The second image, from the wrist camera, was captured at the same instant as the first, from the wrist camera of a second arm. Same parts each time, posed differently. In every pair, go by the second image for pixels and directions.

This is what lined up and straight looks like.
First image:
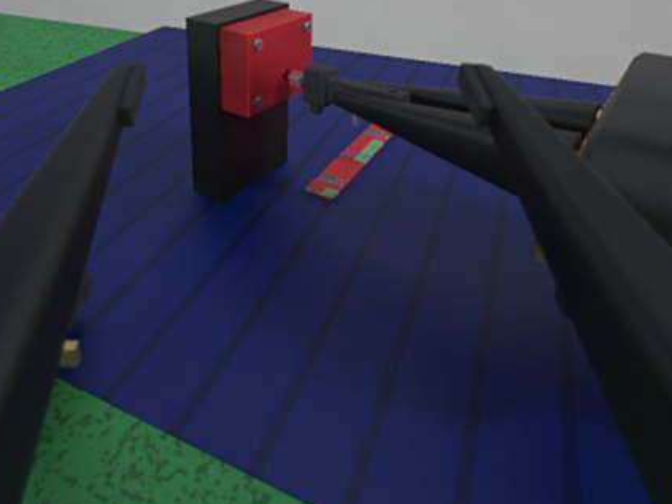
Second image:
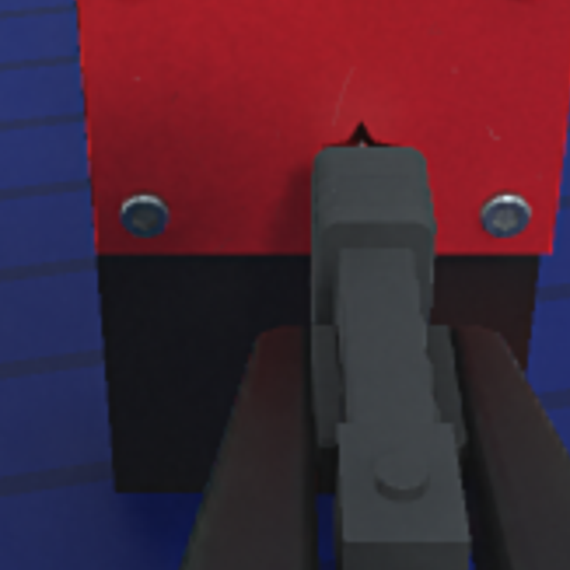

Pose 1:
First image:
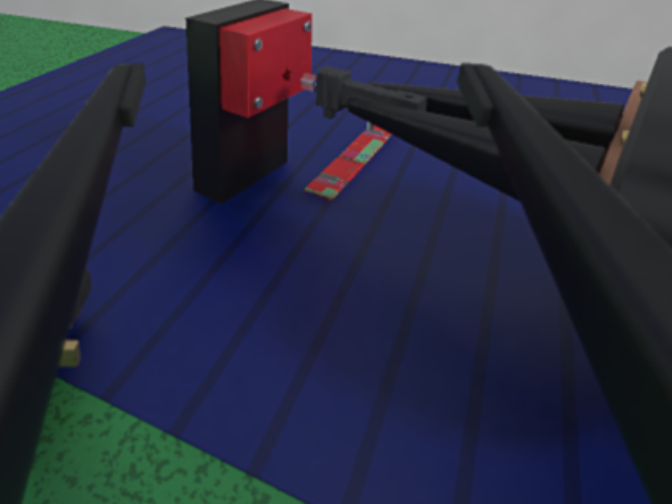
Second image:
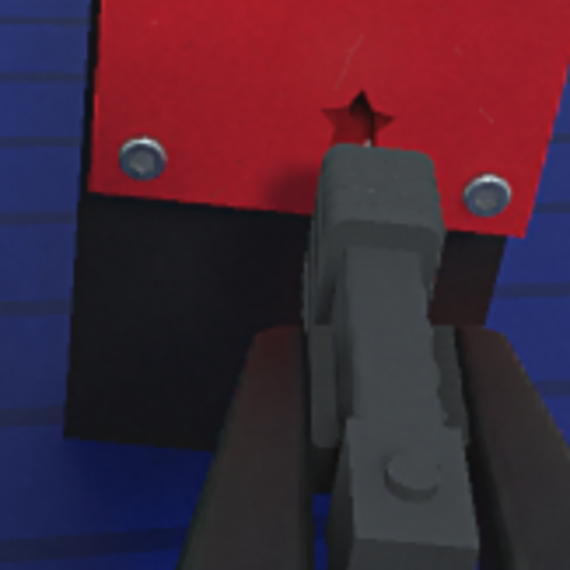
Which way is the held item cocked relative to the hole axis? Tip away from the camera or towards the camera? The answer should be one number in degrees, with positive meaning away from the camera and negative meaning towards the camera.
0
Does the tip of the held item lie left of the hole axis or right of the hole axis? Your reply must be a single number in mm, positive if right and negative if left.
0.0
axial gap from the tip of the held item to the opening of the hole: 10.0 mm
